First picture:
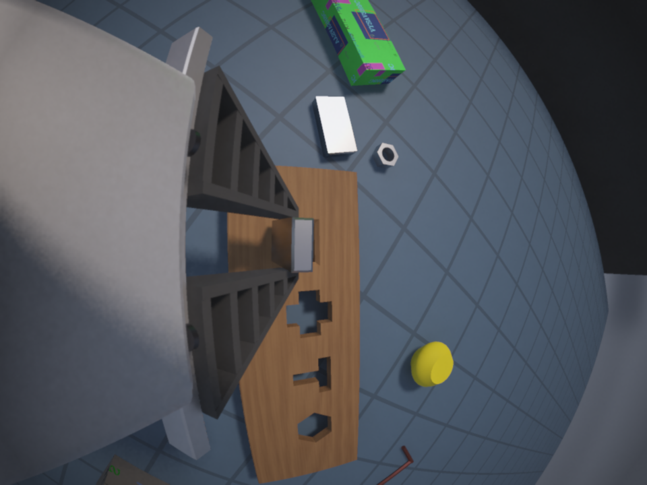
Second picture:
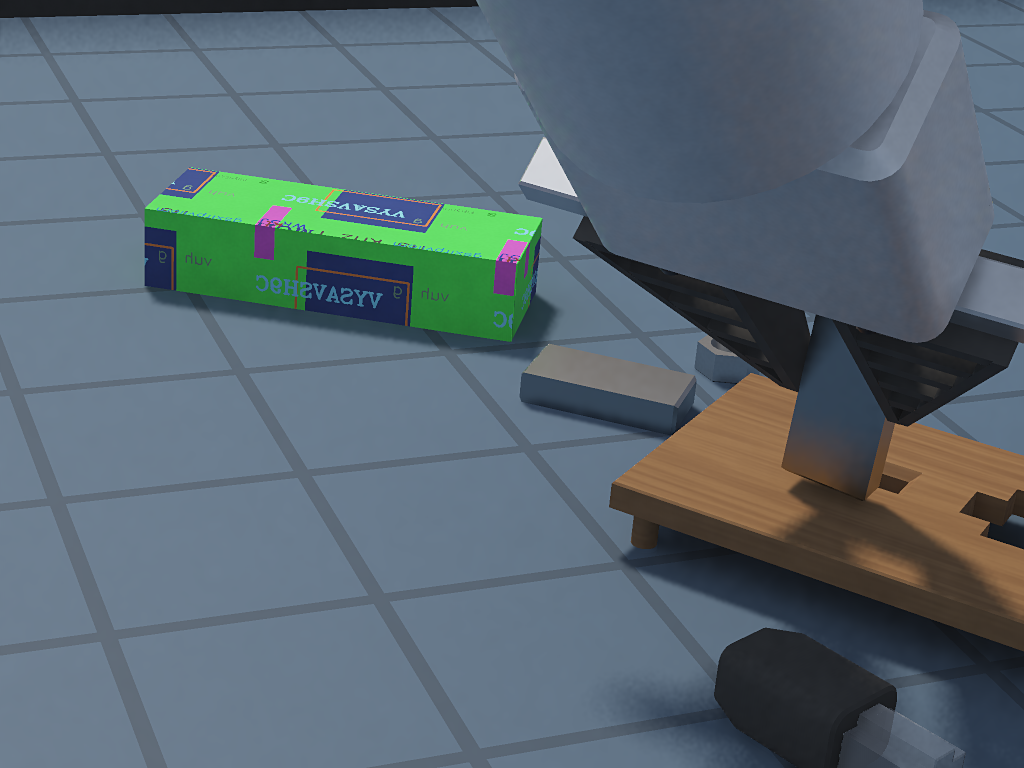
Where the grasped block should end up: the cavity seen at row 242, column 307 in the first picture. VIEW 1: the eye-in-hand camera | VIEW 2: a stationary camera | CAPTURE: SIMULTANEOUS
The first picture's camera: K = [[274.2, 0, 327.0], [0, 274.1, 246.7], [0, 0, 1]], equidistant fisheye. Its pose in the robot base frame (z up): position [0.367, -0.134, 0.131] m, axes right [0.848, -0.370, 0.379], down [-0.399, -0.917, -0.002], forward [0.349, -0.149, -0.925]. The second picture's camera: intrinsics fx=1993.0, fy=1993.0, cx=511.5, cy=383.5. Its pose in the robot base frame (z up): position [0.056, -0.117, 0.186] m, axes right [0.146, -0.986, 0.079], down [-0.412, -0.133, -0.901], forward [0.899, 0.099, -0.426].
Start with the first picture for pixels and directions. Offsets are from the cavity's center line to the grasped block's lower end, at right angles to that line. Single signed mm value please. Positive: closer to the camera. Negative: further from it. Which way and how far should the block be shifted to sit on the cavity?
-13.8
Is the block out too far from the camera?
No
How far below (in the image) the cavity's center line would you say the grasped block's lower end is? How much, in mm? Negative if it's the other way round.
-1.9
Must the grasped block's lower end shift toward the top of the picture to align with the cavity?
no
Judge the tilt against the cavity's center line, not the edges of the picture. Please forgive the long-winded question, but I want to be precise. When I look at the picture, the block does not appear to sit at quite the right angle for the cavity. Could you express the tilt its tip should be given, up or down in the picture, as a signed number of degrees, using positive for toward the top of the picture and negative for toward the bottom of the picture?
-4°
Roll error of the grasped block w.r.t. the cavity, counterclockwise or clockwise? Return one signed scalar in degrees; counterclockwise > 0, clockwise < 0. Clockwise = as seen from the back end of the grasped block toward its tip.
-1
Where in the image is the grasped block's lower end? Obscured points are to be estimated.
(279, 240)
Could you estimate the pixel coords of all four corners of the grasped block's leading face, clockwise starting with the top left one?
(273, 222), (285, 222), (285, 258), (272, 258)
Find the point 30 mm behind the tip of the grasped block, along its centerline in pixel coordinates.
(298, 244)
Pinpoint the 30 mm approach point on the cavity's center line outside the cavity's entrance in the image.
(334, 241)
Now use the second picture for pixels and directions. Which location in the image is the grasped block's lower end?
(829, 480)
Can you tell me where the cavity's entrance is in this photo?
(860, 467)
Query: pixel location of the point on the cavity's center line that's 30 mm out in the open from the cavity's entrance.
(884, 324)
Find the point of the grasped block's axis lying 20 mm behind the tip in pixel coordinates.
(851, 385)
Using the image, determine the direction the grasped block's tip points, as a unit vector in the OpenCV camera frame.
[-0.13, 0.88, 0.45]
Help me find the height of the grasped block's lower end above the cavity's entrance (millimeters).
2.6 mm
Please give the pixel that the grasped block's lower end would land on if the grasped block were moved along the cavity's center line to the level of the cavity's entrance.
(827, 492)
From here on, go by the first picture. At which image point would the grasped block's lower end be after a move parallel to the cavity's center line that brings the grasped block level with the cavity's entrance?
(277, 240)
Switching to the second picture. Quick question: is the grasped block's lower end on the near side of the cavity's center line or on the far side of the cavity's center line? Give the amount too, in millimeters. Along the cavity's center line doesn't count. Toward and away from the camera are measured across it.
near side, 12.9 mm
